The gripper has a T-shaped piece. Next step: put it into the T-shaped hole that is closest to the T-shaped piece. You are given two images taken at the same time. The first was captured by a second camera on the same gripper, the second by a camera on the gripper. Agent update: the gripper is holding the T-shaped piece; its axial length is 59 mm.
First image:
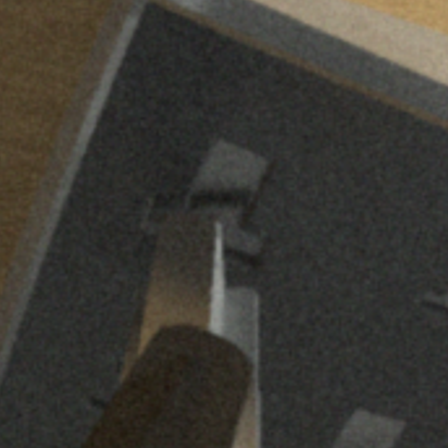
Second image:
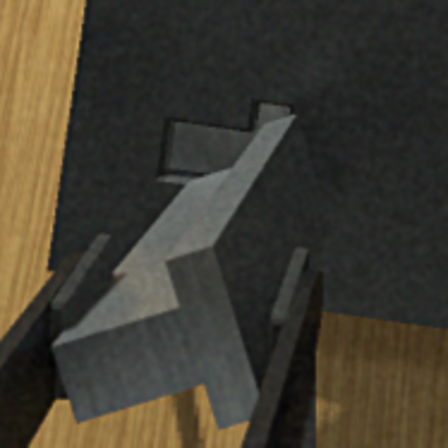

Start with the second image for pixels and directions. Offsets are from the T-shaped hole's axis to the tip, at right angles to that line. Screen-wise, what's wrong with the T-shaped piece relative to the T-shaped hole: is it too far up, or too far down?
It's too far down on the screen.

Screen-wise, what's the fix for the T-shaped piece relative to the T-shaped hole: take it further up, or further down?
Take it further up on the screen.

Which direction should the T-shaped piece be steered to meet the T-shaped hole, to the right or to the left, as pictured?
It should be steered to the left.

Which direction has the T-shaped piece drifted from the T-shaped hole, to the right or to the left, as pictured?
It has drifted to the right.

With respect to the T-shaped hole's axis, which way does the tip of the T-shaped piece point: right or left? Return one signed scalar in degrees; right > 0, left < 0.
-1

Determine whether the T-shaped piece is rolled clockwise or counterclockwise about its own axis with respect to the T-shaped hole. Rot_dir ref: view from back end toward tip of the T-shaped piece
counterclockwise

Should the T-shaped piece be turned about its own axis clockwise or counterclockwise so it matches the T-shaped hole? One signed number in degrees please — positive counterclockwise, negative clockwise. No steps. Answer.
-25
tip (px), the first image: [194, 265]
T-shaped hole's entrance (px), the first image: [221, 201]
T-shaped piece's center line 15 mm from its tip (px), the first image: [189, 313]
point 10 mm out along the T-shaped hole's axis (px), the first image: [219, 227]
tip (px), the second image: [256, 189]
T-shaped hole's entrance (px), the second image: [222, 157]
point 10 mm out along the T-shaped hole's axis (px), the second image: [207, 174]
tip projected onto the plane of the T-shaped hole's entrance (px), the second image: [268, 170]
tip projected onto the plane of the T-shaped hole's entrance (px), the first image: [197, 236]

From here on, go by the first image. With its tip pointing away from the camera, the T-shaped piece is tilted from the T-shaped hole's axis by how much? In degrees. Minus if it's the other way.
-1
